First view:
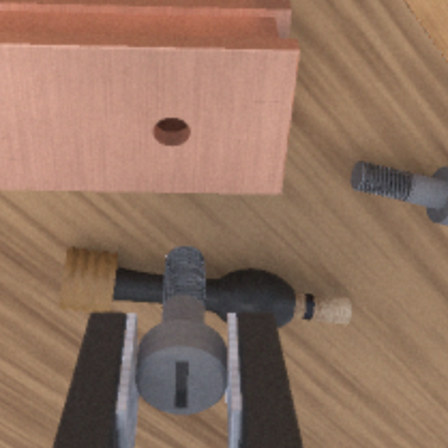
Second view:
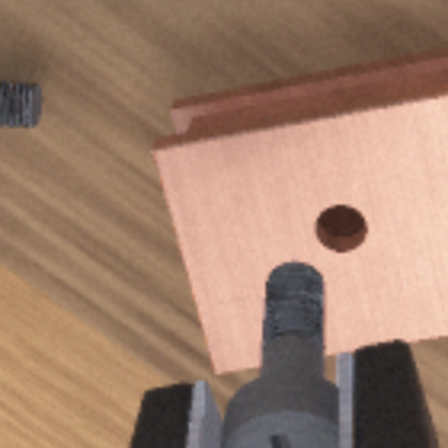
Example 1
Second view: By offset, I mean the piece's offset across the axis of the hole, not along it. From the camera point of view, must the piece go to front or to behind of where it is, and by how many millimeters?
To behind, 6.7 mm
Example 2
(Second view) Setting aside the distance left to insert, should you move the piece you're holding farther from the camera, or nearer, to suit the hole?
Farther
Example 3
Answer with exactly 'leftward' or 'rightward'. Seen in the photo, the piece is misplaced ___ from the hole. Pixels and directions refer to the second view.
leftward
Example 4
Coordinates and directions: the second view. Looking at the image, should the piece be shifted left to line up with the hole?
No
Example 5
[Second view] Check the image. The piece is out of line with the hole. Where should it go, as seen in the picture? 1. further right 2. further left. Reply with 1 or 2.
1
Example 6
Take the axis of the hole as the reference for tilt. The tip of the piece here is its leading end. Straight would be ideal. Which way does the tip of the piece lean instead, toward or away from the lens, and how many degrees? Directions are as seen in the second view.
Toward the lens, 9°
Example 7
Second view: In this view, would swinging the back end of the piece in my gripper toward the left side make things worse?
No
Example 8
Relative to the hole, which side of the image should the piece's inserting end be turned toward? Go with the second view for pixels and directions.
Right
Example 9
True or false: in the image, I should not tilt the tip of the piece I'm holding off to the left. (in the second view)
True
